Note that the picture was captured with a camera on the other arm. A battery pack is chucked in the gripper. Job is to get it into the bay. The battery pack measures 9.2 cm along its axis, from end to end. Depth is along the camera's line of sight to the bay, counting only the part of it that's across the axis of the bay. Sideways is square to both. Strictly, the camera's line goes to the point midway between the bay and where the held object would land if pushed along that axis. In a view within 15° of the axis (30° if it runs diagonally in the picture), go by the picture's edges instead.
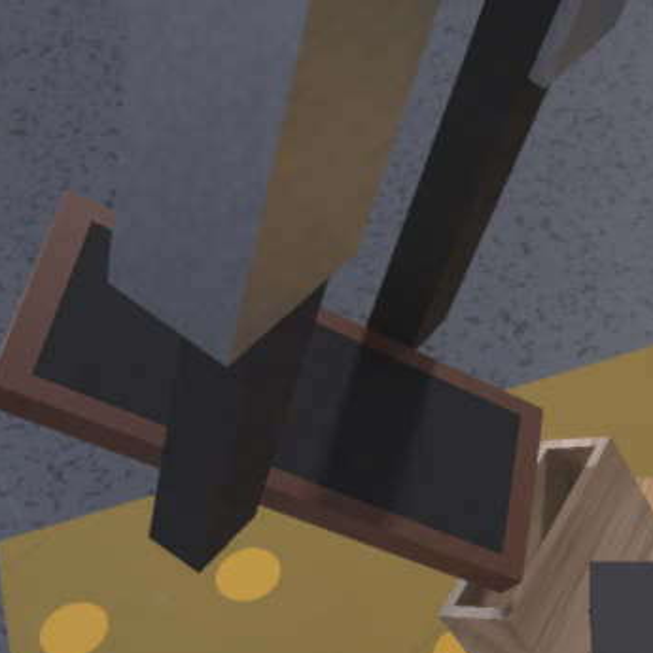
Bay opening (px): [527, 522]
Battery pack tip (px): [523, 499]
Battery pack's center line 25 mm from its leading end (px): [408, 451]
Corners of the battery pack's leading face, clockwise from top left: [524, 424], [544, 409], [523, 582], [501, 594]
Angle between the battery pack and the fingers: 76 degrees
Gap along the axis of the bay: 0.7 cm
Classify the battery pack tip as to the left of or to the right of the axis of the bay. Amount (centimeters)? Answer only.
0.2 cm right
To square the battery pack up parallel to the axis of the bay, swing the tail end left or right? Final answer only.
Right
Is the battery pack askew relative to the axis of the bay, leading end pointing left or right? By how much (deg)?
31 degrees right
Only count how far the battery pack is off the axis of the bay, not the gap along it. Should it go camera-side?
No.
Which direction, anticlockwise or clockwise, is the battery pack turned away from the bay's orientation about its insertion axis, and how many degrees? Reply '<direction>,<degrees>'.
anticlockwise,8
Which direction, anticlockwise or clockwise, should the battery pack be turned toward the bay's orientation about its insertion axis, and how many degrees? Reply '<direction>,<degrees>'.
clockwise,8
